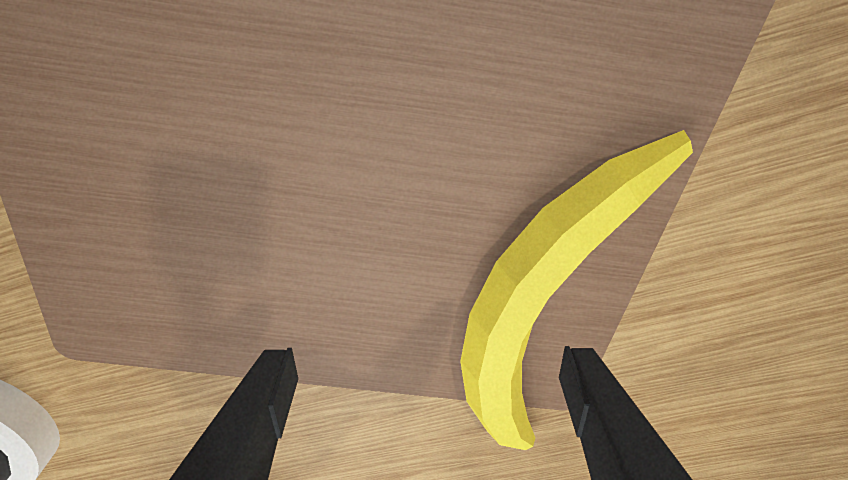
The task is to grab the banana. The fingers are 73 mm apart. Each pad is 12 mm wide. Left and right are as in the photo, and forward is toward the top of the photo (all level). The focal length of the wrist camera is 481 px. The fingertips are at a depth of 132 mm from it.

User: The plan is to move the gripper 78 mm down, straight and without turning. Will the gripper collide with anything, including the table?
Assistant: Yes

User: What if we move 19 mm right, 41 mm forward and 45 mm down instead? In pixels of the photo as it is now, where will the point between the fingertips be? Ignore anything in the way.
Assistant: (488, 159)

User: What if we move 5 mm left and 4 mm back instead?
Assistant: (411, 373)

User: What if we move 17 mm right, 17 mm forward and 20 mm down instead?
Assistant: (485, 269)

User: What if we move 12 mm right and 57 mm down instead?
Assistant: (459, 250)

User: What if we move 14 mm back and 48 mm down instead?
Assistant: (427, 292)

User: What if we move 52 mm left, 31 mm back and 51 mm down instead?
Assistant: (296, 323)

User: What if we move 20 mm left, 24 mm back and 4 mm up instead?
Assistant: (359, 431)
